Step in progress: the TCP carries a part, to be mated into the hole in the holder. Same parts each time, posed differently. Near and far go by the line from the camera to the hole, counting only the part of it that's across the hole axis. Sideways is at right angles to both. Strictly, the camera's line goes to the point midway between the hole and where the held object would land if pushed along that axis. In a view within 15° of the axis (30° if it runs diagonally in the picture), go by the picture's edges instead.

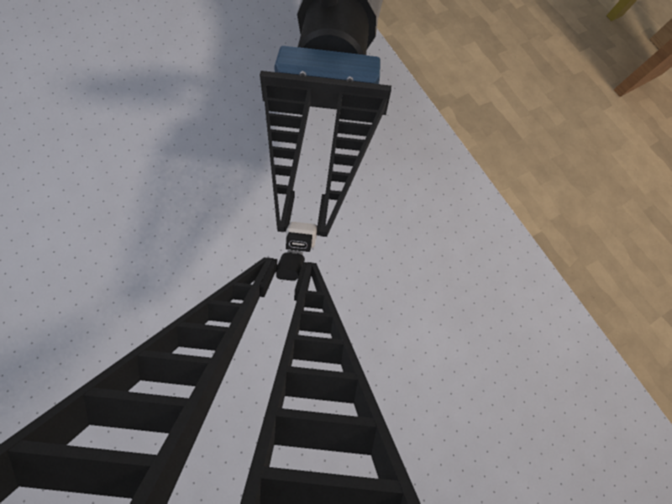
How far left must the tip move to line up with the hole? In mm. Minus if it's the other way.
0.0
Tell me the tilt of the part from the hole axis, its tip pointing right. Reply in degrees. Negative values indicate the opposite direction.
0
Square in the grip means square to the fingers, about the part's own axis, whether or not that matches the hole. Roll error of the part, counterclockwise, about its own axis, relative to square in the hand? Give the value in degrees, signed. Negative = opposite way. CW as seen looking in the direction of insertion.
0
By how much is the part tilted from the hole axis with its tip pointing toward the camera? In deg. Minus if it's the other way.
0

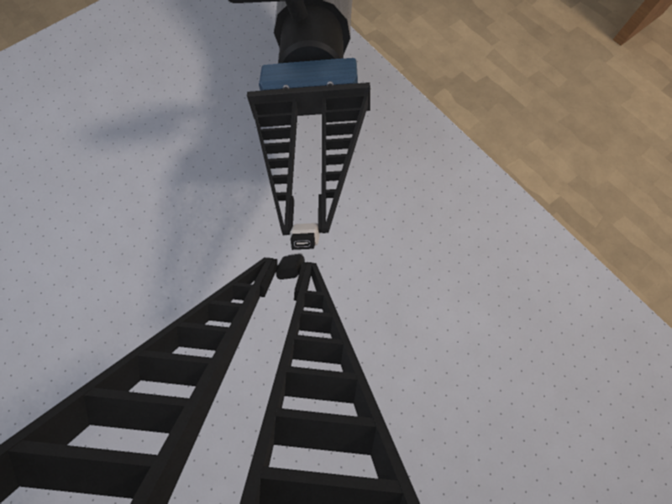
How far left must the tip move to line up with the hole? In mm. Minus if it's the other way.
-1.3
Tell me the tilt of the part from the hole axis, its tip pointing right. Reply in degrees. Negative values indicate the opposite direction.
2
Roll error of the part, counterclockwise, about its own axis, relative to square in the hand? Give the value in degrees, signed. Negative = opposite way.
14
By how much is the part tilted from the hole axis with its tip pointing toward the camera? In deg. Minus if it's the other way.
-5

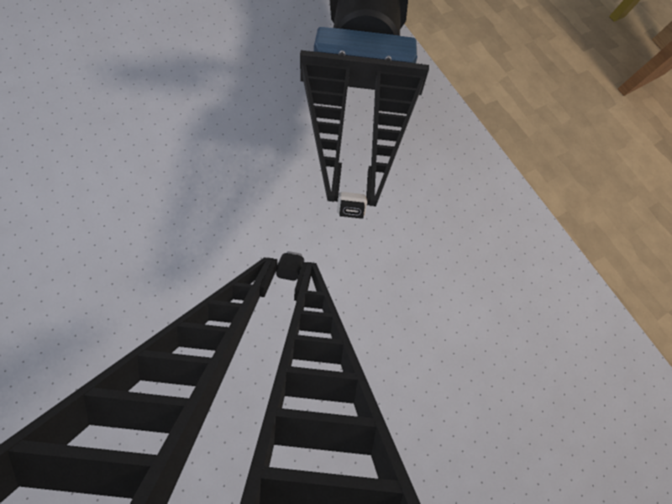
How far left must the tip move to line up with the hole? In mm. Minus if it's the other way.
-25.1
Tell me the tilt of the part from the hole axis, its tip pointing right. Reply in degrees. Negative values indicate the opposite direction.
0
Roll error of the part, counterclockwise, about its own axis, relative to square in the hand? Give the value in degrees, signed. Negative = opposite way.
-5
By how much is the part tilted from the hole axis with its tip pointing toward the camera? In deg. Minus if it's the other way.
-2

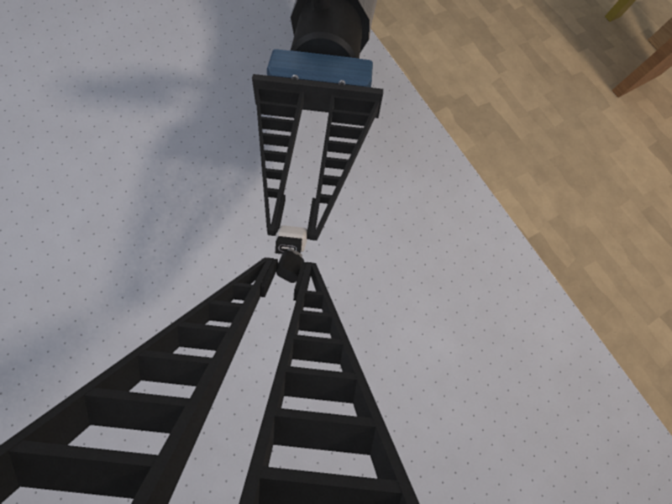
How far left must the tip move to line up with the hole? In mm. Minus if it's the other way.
4.4
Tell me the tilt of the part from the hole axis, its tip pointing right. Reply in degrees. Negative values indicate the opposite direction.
0
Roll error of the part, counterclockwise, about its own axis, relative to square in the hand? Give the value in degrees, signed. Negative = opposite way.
-25
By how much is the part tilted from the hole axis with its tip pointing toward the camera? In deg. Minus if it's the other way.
0
